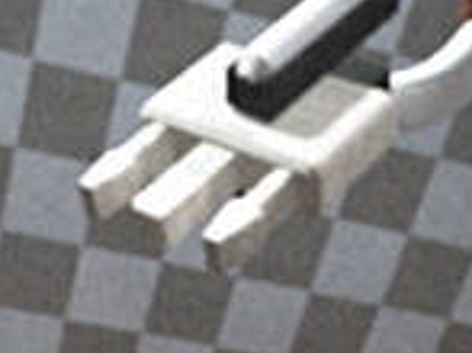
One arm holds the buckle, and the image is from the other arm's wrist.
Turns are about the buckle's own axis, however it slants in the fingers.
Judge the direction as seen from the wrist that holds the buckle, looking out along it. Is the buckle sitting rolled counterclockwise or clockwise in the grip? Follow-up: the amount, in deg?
Clockwise, 5°

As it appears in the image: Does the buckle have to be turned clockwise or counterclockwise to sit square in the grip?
Clockwise
